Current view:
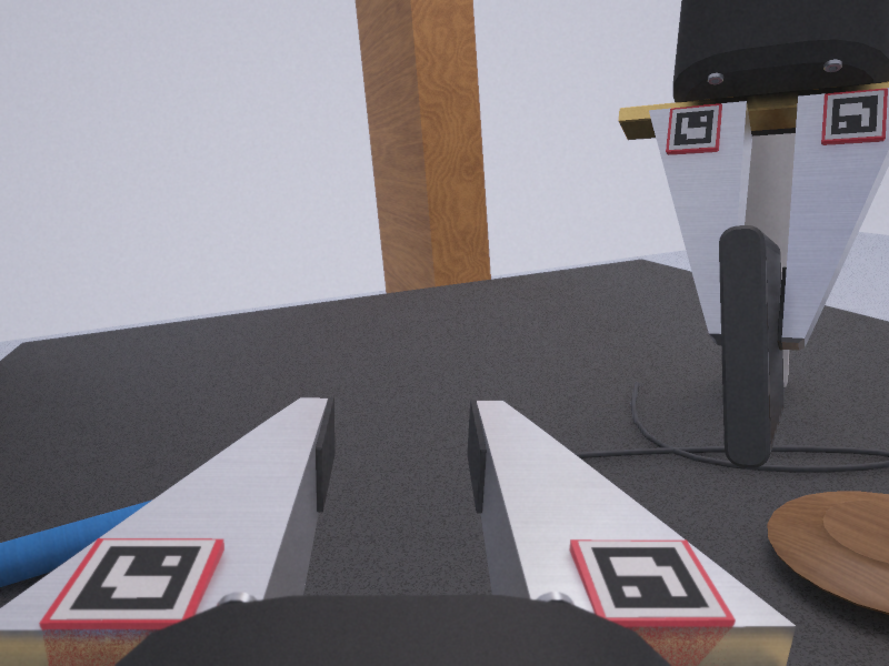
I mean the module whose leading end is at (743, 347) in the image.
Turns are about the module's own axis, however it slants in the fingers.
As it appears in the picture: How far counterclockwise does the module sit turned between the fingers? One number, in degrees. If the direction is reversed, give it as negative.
4
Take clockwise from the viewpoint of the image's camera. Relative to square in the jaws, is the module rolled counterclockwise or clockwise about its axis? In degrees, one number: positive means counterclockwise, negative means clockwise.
4
